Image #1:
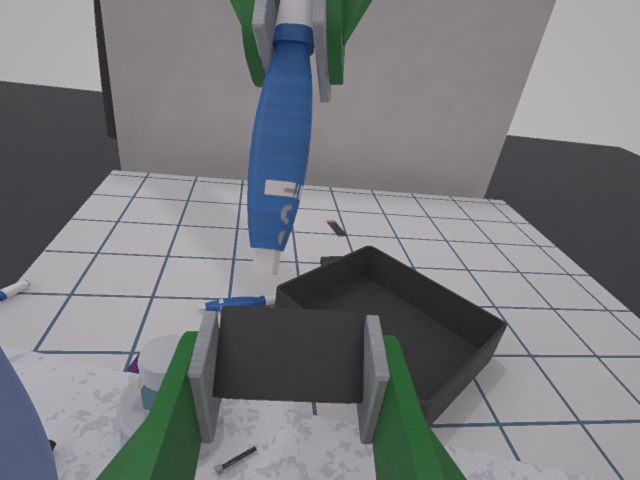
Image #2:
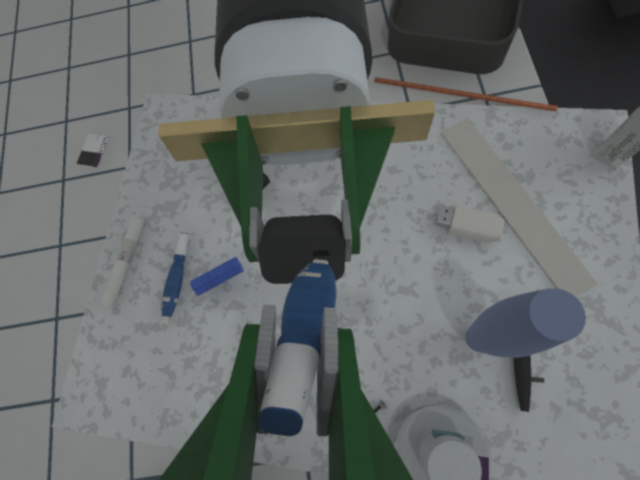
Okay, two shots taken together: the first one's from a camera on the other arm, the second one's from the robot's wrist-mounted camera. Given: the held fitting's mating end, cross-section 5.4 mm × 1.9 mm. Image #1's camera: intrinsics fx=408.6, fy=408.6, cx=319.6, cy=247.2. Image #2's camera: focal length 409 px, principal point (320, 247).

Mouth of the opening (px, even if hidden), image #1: (261, 310)
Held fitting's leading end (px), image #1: (263, 273)
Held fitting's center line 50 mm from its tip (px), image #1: (294, 35)
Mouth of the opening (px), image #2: (320, 253)
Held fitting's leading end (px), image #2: (320, 262)
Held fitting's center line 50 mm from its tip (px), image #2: (297, 355)
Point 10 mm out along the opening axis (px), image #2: (320, 269)
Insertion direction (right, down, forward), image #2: [0.01, -0.48, 0.88]
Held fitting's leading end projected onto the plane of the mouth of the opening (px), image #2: (320, 251)
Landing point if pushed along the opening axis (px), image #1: (261, 309)

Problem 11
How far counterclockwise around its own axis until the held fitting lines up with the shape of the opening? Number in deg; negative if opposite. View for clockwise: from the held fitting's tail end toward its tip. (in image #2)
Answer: 8

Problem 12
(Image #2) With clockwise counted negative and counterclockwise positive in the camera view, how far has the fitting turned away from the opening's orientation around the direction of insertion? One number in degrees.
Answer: -8°

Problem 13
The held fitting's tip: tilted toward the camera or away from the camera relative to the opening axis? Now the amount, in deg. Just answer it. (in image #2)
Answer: Away, 10°

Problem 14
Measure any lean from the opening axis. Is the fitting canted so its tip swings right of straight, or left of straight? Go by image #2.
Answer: Right

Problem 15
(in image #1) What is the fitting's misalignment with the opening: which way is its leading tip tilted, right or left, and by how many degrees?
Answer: Left, 3 degrees
